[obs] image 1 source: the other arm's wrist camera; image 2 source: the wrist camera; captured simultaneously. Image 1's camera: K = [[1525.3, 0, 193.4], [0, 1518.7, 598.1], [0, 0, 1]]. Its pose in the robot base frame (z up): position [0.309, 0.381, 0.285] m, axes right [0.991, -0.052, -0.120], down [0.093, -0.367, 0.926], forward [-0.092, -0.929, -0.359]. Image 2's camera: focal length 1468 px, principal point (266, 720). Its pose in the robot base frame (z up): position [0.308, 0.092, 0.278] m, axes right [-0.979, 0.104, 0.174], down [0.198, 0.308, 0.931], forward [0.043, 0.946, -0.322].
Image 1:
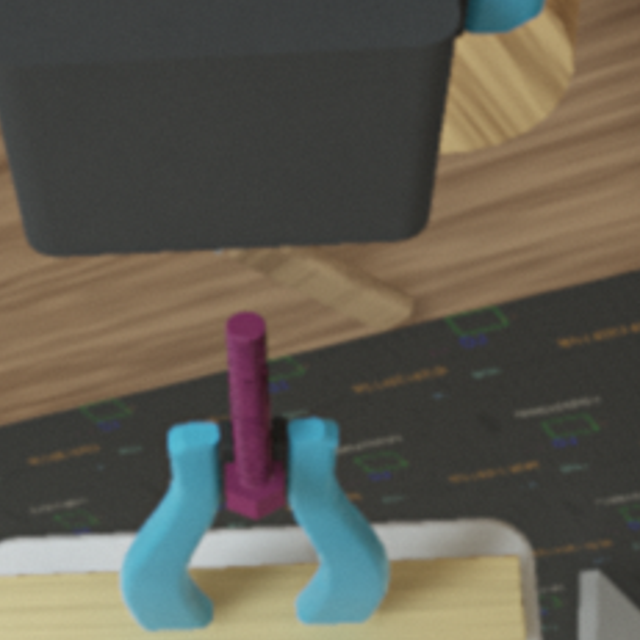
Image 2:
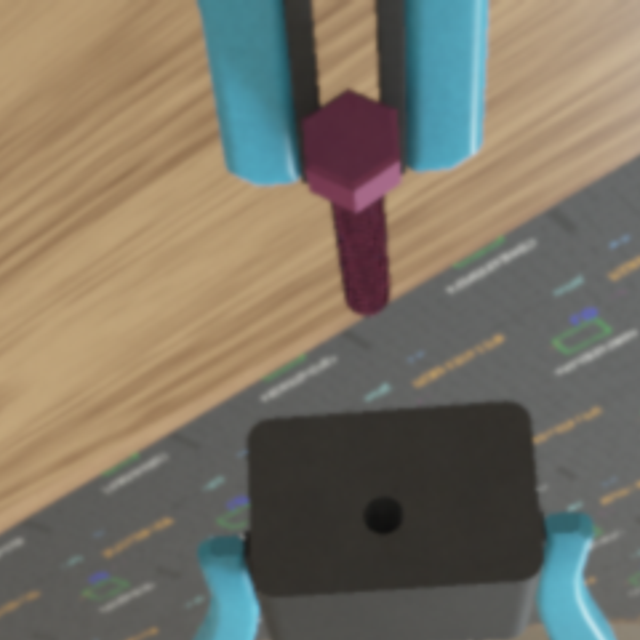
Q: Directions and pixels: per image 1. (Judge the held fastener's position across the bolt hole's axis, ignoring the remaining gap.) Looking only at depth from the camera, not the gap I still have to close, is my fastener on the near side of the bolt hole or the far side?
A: It's on the far side.
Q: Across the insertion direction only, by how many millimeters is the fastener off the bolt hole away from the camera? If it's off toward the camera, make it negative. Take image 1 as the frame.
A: +8.8 mm
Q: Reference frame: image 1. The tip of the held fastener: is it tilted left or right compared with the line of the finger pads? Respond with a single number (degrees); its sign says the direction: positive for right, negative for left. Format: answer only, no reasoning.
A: -1
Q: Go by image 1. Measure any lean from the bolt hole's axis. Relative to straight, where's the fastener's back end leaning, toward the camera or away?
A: It's leaning toward the camera.
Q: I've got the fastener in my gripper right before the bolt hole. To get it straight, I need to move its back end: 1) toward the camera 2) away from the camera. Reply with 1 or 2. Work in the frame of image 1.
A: 2
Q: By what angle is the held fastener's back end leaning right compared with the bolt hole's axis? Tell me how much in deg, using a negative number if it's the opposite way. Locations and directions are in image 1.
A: 1
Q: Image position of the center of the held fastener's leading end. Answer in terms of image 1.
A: (245, 324)
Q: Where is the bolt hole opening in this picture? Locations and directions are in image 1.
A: (237, 161)
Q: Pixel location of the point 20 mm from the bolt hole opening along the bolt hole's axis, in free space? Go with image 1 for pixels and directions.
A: (241, 290)
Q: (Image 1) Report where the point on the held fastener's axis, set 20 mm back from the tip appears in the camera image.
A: (252, 432)
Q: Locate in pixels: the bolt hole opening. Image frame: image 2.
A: (383, 515)
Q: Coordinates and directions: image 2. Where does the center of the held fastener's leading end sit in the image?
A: (367, 294)
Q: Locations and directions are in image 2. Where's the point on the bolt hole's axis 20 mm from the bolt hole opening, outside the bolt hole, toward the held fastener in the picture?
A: (380, 448)
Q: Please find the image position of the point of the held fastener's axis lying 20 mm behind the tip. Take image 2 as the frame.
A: (358, 209)
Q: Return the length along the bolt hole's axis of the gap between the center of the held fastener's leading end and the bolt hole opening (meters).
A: 0.0387
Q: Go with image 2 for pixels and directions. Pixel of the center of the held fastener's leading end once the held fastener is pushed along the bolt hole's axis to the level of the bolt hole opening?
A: (375, 453)
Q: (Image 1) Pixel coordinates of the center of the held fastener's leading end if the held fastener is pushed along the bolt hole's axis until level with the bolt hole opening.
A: (239, 89)
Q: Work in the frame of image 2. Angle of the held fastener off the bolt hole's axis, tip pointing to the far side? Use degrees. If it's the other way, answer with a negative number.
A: 9
